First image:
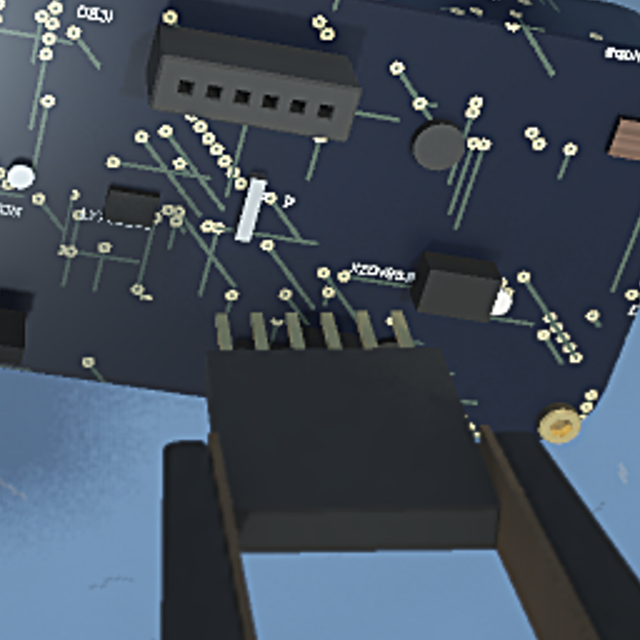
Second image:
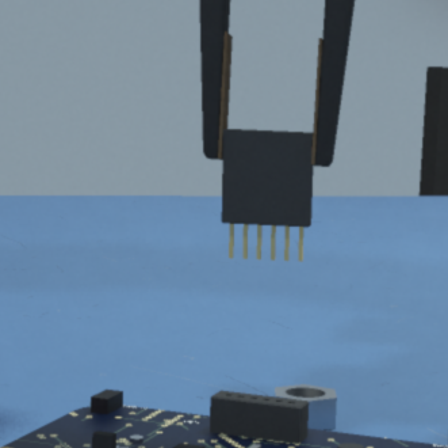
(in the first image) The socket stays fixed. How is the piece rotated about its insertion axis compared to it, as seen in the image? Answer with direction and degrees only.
counterclockwise 12 degrees
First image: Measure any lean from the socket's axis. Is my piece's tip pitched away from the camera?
Yes.
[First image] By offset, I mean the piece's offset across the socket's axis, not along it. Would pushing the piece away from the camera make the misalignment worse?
Yes
